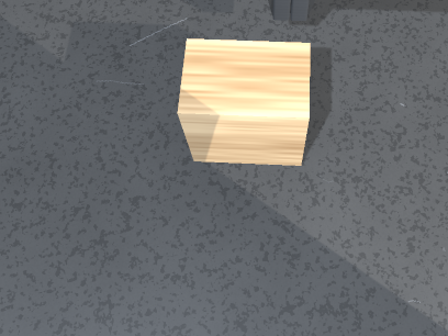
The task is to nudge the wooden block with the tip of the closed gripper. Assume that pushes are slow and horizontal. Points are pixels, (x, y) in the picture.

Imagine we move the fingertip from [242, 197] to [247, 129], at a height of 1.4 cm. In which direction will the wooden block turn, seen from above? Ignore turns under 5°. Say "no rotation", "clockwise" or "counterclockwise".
no rotation
